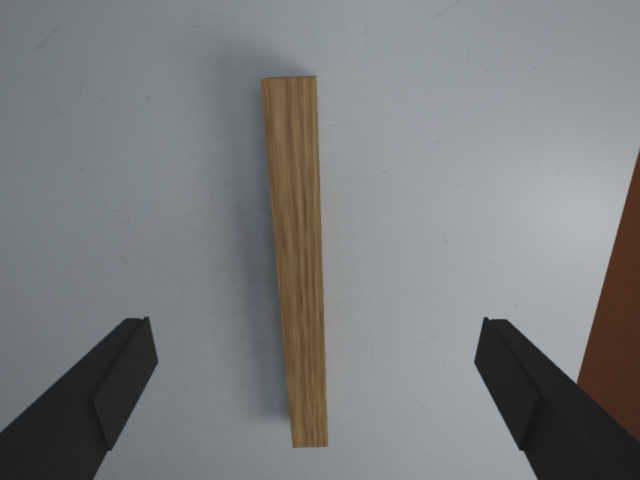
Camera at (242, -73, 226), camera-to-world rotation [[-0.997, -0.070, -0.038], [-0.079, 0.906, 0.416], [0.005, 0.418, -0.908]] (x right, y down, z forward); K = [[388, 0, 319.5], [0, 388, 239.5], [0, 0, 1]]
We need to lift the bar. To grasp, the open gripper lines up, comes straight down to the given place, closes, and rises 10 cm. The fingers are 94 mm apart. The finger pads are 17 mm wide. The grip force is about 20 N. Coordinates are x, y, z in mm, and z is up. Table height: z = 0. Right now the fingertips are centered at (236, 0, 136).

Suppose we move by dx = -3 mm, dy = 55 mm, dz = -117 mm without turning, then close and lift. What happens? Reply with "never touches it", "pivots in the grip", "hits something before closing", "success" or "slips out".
success
